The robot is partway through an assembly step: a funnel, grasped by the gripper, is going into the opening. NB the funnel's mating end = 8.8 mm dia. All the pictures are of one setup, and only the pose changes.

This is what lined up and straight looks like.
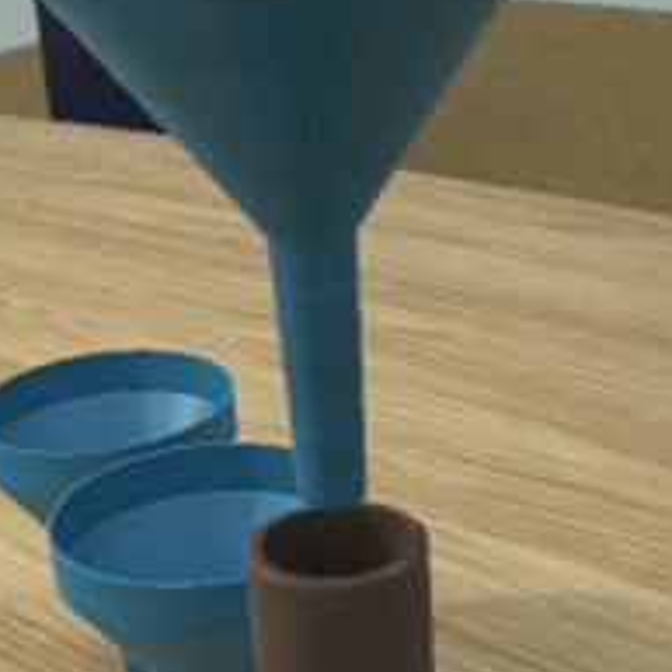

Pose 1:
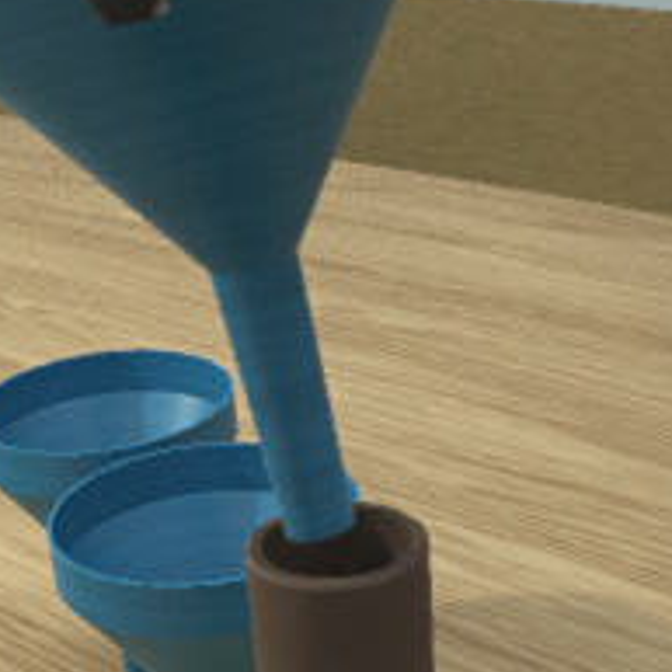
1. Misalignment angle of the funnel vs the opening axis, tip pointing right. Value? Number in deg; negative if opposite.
9
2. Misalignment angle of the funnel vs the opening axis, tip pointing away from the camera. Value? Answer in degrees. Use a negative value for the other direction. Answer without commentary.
-8
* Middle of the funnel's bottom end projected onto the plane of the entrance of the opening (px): x=323, y=559
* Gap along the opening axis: 3.7 mm

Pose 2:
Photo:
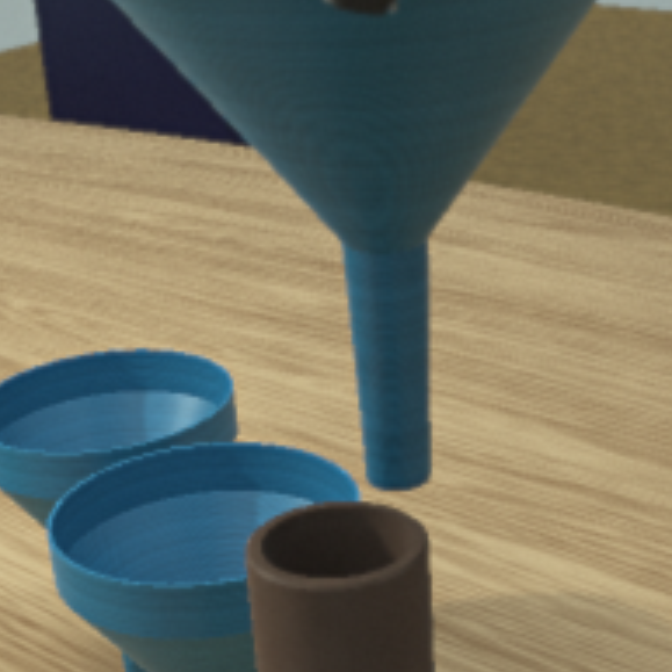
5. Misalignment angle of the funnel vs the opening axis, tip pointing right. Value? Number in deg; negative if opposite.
0
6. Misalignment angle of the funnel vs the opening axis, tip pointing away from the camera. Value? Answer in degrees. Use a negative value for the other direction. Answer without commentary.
5
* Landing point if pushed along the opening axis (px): x=399, y=493
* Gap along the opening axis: 2.2 mm

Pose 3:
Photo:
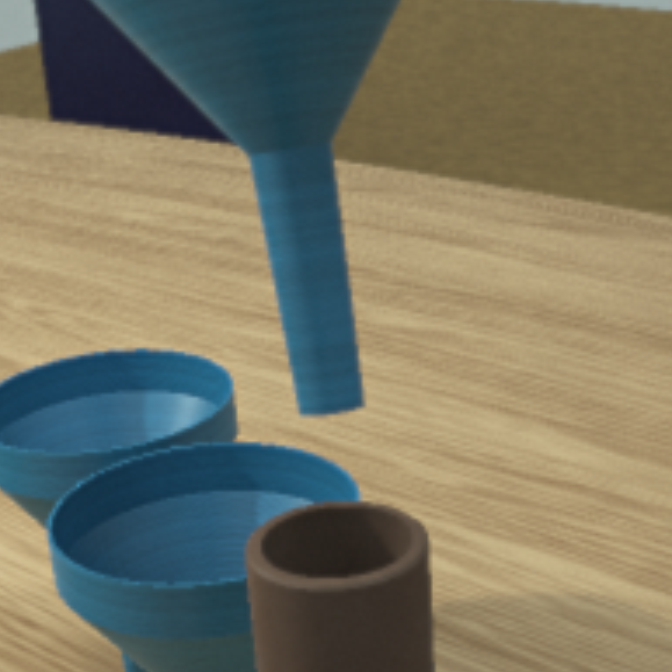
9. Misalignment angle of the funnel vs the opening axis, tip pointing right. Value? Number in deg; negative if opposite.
4
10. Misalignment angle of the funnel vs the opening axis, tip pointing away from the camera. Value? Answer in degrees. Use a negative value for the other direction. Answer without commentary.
-15
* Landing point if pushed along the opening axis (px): x=339, y=500
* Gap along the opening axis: 10.7 mm

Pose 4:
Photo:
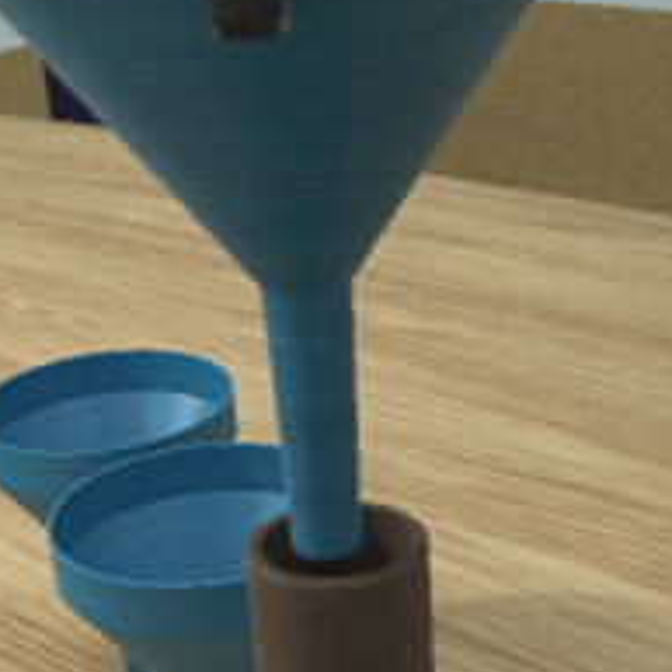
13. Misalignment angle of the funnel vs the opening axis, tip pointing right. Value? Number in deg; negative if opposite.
0
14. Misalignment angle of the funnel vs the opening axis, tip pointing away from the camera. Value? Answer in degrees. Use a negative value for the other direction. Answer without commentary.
0
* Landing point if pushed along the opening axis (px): x=328, y=556
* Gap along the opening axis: 1.6 mm

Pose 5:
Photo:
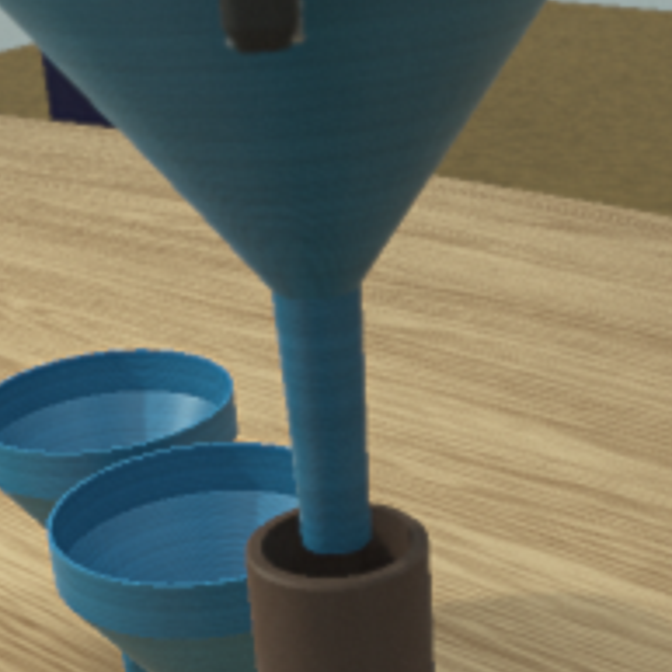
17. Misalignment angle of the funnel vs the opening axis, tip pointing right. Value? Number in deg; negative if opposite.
0
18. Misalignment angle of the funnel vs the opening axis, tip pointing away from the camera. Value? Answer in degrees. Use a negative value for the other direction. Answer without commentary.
1
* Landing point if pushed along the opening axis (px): x=336, y=539
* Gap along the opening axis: 0.2 mm

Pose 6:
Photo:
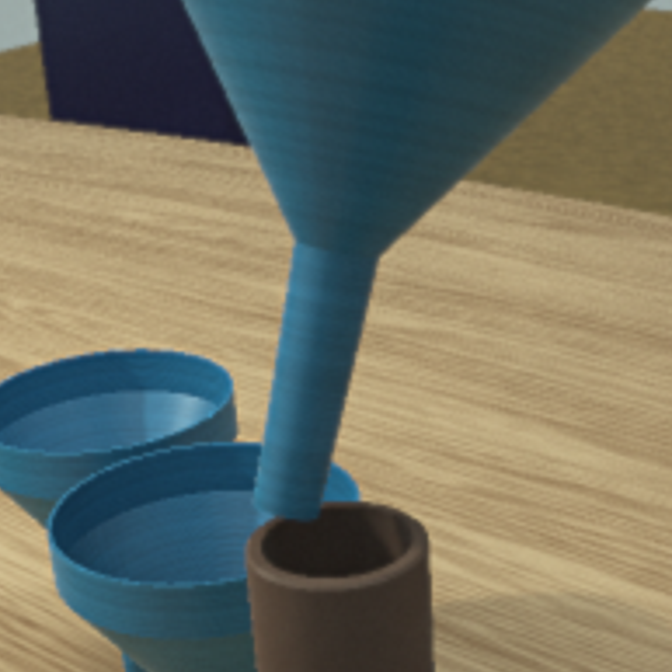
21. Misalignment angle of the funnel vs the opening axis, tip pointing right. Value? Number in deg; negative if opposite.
-16
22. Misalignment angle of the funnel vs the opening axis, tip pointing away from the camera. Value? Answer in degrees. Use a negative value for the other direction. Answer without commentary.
-12
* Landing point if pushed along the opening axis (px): x=287, y=529
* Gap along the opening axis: 2.4 mm

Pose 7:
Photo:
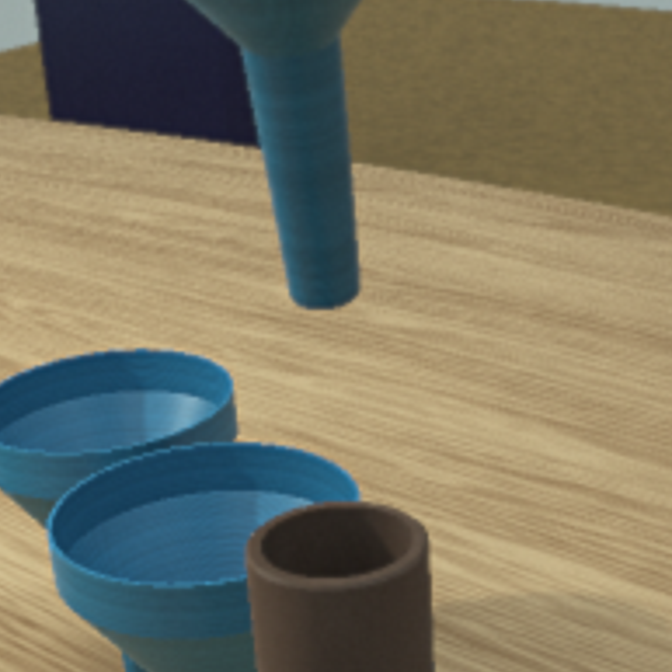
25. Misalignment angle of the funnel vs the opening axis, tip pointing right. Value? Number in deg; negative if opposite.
2
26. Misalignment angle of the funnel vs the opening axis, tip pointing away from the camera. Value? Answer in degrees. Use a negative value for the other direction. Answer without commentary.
16
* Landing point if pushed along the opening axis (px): x=344, y=534
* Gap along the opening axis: 26.9 mm
